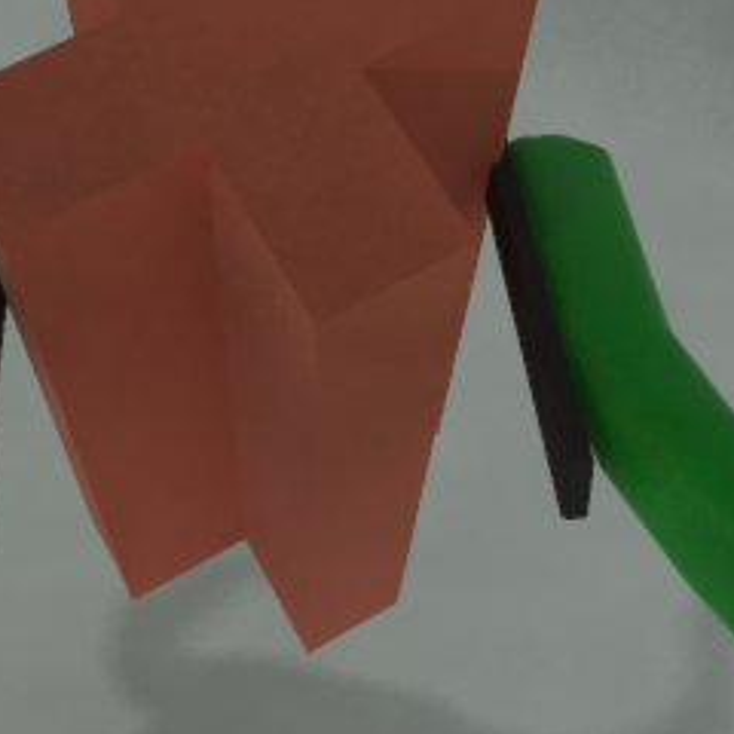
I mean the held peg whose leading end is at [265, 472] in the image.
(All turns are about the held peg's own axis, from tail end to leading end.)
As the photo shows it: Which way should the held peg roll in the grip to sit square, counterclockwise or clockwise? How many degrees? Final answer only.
clockwise, 25.6 degrees
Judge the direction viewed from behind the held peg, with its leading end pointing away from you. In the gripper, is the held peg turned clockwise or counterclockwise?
counterclockwise
